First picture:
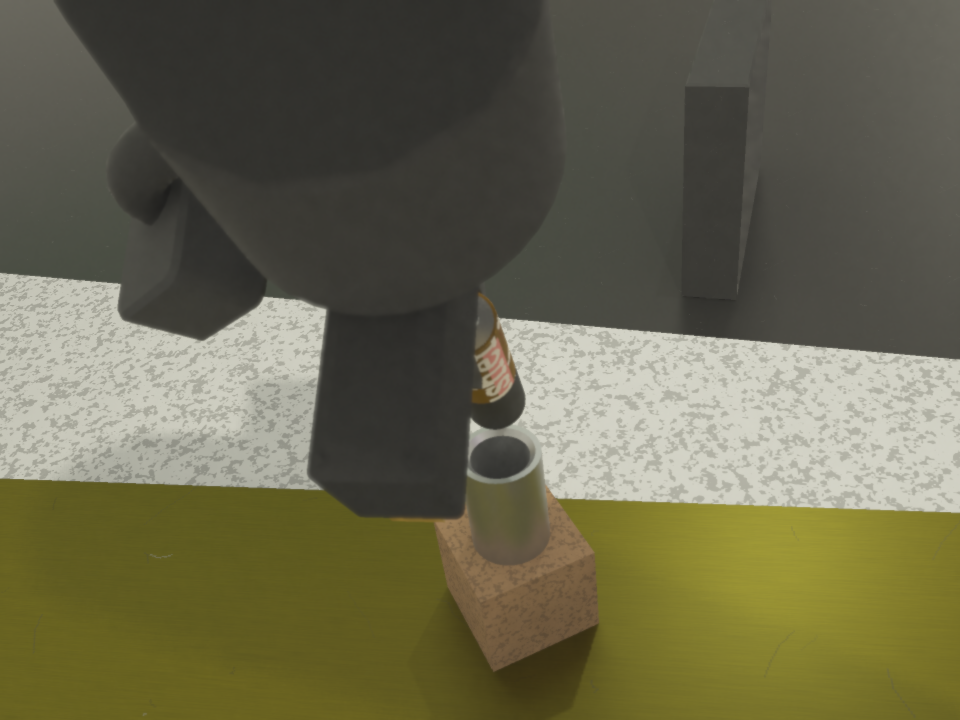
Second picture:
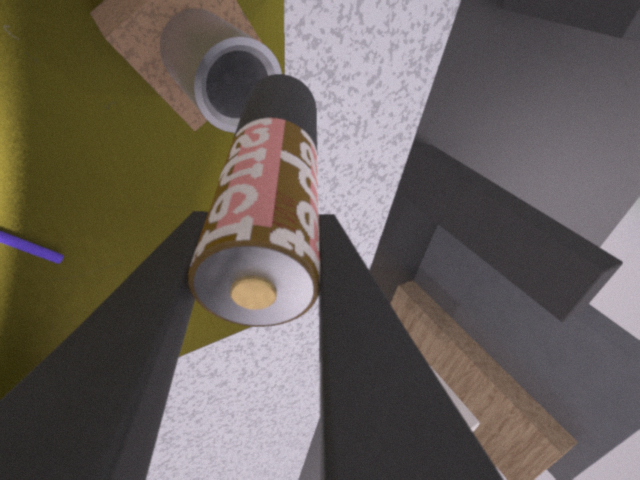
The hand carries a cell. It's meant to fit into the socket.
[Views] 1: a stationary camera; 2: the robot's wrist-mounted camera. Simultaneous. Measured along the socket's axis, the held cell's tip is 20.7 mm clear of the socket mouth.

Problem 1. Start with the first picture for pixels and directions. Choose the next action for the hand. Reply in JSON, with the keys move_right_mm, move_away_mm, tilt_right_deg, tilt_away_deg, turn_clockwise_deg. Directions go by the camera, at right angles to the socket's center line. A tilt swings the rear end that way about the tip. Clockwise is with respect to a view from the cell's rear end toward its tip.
{"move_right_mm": -1.3, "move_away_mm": -4.4, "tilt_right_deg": 6, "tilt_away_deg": 29, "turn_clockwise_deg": 0}
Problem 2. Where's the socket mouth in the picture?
(499, 452)
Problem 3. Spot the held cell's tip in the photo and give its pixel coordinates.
(495, 401)
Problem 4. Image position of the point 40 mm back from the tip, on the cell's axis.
(477, 360)
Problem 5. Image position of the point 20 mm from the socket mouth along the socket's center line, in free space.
(493, 411)
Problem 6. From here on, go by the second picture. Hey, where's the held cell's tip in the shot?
(281, 109)
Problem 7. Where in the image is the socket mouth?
(240, 88)
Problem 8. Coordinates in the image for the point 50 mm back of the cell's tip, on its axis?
(265, 213)
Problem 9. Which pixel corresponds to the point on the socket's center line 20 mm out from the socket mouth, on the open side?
(266, 110)
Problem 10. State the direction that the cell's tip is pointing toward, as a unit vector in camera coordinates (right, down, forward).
[-0.01, -0.67, 0.74]
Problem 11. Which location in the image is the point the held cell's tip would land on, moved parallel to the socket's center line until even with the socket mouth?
(254, 87)
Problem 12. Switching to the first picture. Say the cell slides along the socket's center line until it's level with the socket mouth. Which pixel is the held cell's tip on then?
(501, 443)
